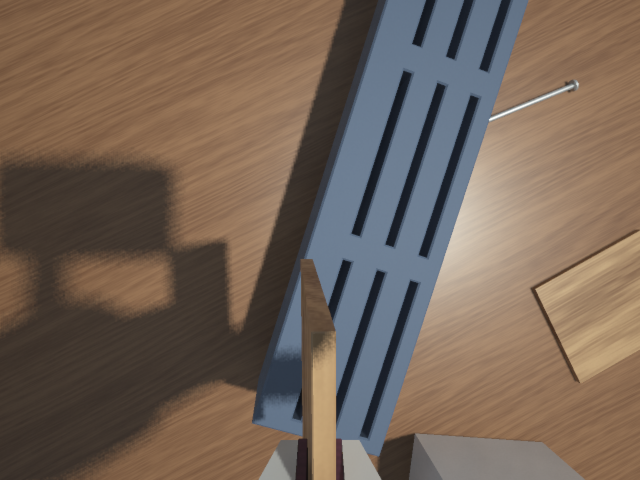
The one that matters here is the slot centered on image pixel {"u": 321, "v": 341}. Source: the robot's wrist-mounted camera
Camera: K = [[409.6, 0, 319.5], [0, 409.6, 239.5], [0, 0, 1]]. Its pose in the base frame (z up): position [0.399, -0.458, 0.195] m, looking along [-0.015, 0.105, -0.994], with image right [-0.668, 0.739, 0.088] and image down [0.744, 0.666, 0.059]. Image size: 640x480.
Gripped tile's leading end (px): [307, 374]
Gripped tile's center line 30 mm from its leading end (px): [313, 443]
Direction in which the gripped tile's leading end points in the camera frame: [-0.07, -0.12, 0.99]
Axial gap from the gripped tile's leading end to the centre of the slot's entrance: 43.4 mm
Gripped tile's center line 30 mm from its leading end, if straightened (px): [316, 434]
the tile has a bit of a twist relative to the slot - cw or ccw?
ccw
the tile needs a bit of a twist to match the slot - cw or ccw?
cw
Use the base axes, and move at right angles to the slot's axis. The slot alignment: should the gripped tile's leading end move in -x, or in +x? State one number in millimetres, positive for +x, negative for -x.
-1.9
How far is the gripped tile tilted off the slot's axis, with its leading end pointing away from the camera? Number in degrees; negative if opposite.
-3
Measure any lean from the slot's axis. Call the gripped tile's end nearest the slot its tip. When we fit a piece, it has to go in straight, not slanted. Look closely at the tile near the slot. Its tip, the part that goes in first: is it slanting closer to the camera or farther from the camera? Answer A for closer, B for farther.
A
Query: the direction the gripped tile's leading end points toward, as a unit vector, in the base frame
[-0.06, -0.03, -1.00]
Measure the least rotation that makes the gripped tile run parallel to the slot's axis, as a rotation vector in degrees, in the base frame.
[1, -3, 0]
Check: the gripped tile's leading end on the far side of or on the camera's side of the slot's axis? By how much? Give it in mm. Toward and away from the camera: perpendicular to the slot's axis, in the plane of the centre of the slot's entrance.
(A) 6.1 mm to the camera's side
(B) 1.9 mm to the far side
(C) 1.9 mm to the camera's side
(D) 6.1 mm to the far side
A
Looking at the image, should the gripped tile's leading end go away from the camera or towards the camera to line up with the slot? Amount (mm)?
Away, 6.1 mm
